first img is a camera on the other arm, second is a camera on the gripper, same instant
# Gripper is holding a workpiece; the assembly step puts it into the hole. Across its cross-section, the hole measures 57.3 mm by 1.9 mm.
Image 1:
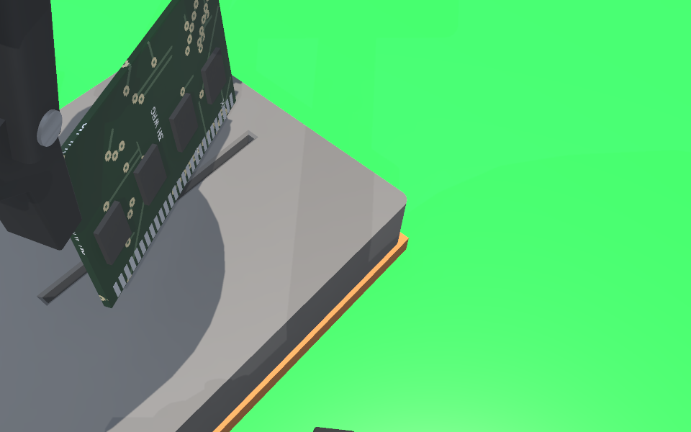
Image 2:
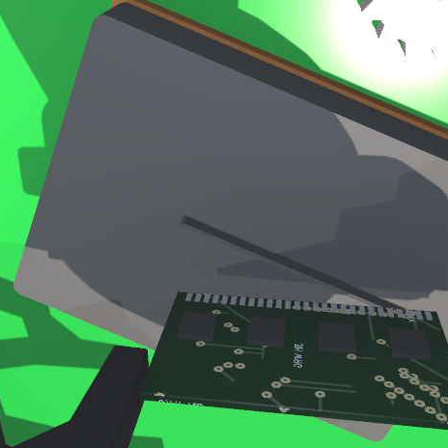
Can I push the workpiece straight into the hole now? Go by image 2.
No. Tilt the workpiece's back end 5° away from the camera, pivoting on its leading end. Twist it 21° clockwise, as seen from its back end. Shift the workpiece 1.4 mm left and 4.8 mm towards the camera. Then guide it straight in.
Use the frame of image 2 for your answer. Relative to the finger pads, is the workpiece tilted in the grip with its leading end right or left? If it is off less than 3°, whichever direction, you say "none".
none
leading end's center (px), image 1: (177, 193)
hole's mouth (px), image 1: (156, 210)
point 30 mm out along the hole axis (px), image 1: (134, 112)
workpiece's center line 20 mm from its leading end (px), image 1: (156, 124)
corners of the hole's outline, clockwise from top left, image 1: (43, 294), (246, 134), (252, 138), (49, 300)
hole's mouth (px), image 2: (299, 269)
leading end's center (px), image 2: (304, 304)
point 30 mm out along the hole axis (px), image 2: (293, 354)
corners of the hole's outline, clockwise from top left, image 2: (188, 218), (414, 314), (410, 320), (185, 225)
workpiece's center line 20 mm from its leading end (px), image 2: (303, 355)
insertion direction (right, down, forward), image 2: [0.15, -0.40, 0.90]
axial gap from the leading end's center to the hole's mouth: 6.4 mm
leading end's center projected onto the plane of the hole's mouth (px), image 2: (304, 288)
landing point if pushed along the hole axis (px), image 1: (180, 211)
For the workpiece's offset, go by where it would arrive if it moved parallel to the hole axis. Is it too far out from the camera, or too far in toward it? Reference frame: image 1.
Too far in toward the camera, 1.6 mm.
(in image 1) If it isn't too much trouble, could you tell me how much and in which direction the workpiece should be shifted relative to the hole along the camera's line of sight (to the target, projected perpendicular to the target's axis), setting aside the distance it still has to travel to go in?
1.6 mm away from the camera
